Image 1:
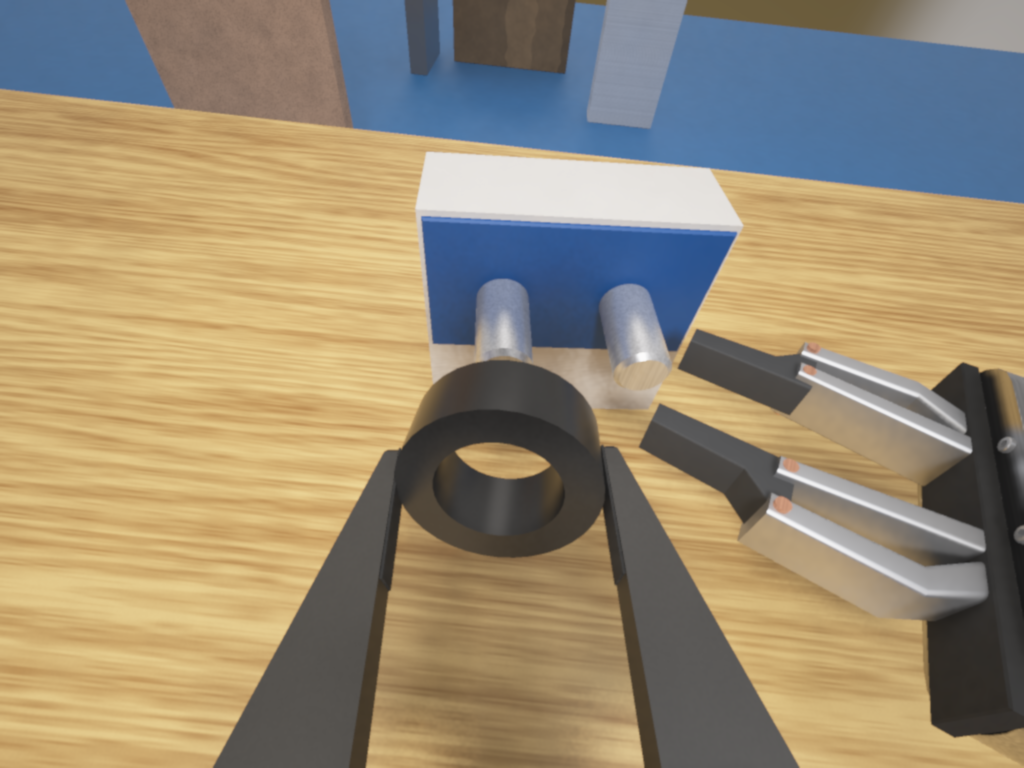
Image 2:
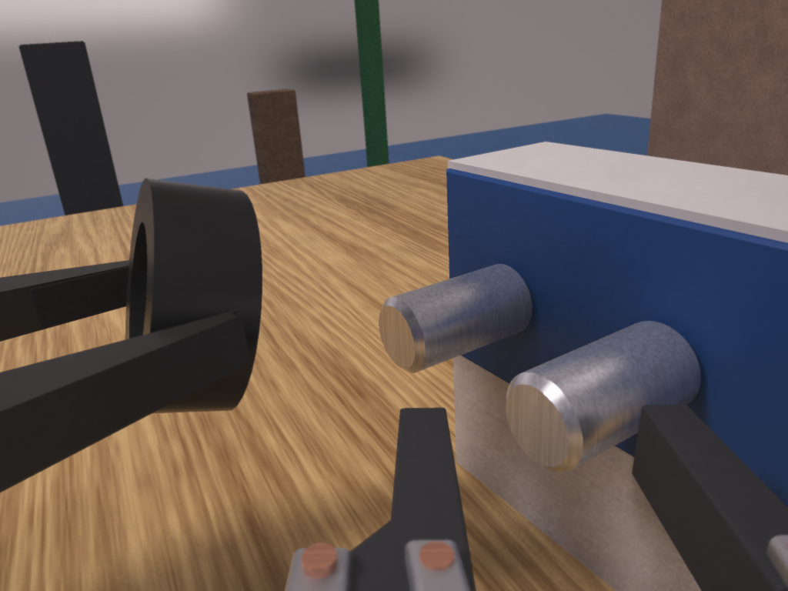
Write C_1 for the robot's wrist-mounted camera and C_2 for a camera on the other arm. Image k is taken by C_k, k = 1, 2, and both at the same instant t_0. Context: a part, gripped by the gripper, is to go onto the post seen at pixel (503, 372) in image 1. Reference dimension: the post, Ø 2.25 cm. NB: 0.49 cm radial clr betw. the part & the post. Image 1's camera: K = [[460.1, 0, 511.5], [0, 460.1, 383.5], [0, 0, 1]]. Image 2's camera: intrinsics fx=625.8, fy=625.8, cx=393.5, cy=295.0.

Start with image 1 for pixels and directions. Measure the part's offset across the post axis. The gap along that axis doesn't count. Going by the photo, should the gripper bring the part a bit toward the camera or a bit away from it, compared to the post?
A bit away from the camera, 24 mm.
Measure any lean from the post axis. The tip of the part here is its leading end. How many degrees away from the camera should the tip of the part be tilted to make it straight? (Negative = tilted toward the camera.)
-17°
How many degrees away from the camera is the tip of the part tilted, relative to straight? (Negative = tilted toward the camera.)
17°
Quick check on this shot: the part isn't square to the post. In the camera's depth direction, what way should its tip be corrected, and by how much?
Toward the camera, 17°
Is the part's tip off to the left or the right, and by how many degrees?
The right, 6°
